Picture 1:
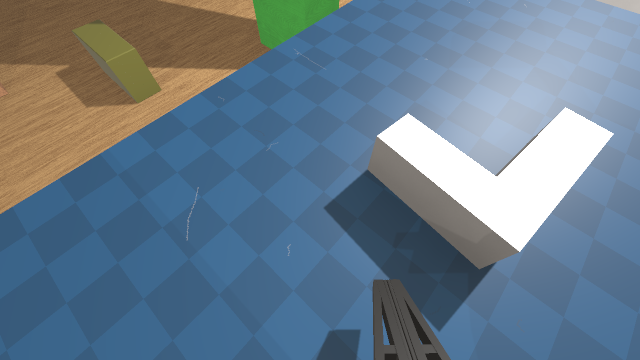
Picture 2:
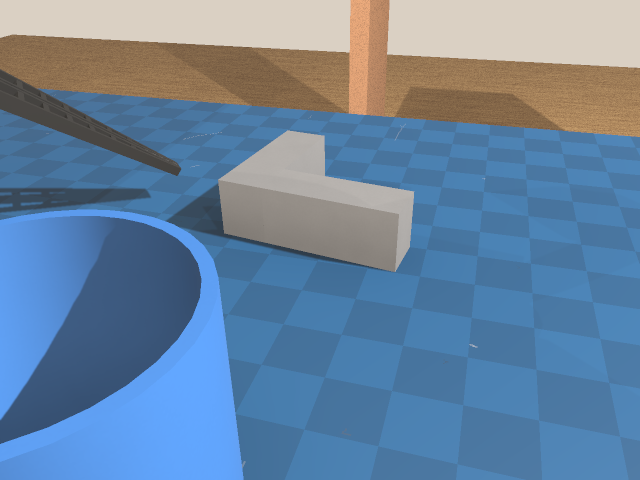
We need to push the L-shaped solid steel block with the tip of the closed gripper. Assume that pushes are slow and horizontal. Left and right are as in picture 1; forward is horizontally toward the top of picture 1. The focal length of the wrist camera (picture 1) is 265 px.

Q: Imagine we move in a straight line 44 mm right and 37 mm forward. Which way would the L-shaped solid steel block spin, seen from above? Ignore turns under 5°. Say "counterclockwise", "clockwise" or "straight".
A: straight
